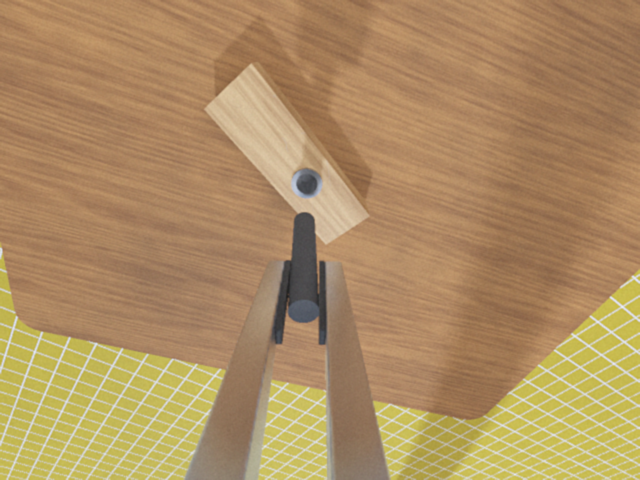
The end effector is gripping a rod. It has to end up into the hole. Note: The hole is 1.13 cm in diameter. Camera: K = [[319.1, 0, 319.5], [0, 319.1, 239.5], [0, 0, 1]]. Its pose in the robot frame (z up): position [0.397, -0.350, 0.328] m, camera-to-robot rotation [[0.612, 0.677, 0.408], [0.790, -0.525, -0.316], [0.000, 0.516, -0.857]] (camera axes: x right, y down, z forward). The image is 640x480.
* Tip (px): [304, 221]
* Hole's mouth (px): [306, 184]
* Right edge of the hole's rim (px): [317, 185]
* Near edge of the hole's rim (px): [307, 173]
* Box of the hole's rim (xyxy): [296, 173, 317, 194]
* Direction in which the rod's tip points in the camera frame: [-0.04, -0.53, 0.85]
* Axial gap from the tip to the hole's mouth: 0.014 m
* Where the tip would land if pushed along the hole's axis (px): [305, 209]
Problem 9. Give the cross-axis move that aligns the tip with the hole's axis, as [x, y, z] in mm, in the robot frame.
[-10.8, 9.6, 0.0]
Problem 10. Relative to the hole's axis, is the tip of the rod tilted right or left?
Left
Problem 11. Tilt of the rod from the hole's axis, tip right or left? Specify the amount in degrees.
2.2° left
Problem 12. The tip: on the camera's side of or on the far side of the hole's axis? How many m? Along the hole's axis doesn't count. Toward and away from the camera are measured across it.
0.014 m to the far side
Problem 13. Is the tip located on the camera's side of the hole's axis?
No
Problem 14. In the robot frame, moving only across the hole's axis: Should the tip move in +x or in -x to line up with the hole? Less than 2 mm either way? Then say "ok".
-x
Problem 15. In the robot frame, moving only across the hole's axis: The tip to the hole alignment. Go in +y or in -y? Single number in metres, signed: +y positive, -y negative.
0.010
